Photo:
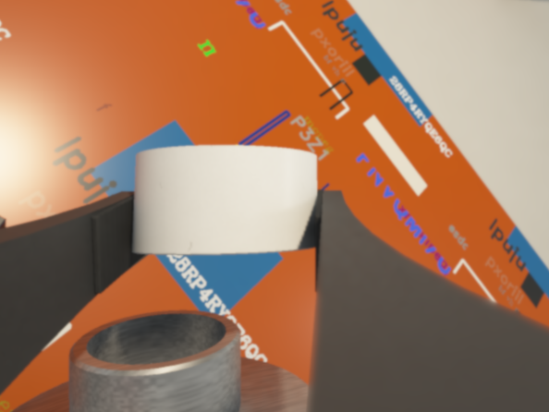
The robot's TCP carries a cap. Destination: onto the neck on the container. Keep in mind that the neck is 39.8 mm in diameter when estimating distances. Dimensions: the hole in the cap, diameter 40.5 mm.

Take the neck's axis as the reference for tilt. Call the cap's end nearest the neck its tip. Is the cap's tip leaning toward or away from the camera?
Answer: It's leaning toward the camera.

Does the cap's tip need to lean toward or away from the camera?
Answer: It needs to lean away from the camera.

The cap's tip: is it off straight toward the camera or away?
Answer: Toward, by 9°.

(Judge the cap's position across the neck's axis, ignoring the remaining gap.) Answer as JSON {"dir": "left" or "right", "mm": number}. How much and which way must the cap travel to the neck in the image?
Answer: {"dir": "left", "mm": 16.4}

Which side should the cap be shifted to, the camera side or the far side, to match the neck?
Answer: The far side, 6.3 mm.

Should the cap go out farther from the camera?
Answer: Yes

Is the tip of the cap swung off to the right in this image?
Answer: No.

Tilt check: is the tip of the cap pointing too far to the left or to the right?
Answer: left
